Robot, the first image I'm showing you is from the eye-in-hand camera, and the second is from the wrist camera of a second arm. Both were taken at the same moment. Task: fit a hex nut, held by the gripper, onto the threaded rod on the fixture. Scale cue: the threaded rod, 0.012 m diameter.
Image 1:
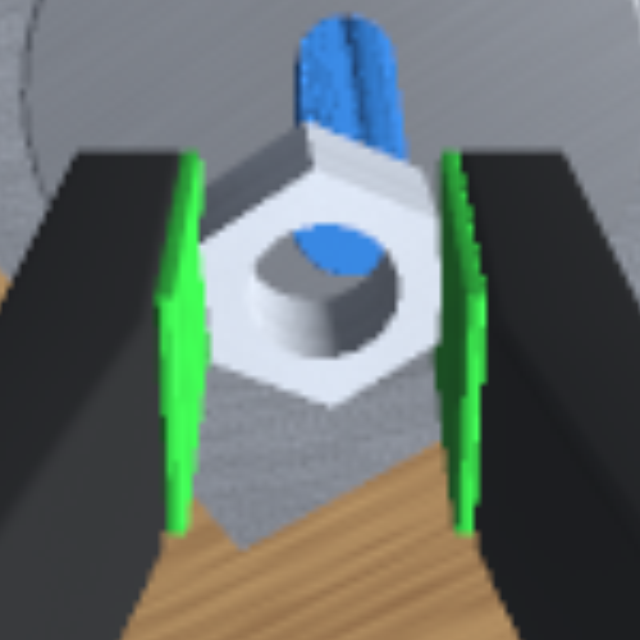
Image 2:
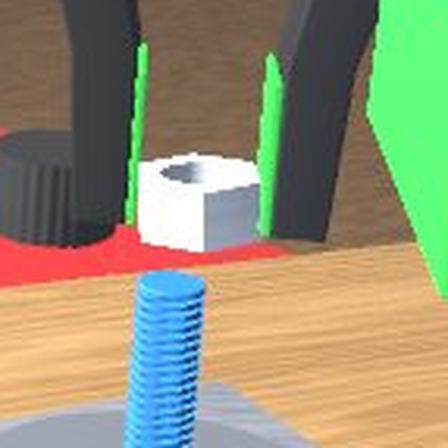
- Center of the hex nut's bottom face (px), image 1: (313, 236)
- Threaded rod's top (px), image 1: (351, 223)
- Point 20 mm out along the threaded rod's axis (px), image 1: (356, 327)
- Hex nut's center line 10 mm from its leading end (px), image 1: (323, 291)
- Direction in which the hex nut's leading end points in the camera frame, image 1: [-0.08, -0.46, 0.88]
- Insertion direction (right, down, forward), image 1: [0.00, -0.45, 0.89]
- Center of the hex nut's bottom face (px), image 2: (198, 231)
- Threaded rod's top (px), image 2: (171, 282)
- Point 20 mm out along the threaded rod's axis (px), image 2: (181, 170)
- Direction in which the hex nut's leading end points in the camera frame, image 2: [0.03, 0.98, 0.19]
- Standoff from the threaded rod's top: 10.8 mm
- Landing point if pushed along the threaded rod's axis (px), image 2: (193, 292)
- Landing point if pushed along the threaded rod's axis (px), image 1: (314, 185)
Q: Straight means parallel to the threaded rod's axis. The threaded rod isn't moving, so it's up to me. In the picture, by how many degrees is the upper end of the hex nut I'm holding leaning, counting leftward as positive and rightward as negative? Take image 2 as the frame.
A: 5°
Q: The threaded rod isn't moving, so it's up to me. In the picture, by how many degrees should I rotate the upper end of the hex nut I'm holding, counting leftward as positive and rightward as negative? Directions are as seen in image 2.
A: -5°
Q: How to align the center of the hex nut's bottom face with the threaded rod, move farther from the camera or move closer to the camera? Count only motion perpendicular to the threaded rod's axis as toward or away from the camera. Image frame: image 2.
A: Farther
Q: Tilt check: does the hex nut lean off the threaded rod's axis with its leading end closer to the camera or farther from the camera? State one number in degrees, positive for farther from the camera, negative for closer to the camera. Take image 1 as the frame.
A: -1
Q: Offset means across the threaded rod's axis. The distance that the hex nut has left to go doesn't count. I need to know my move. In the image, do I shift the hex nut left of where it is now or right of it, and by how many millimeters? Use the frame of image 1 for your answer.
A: Right of it, 3.5 mm
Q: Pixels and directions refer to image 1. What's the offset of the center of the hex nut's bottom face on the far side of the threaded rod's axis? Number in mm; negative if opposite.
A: -4.0
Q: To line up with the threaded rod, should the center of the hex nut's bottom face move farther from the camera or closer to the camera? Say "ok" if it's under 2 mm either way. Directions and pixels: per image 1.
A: Farther
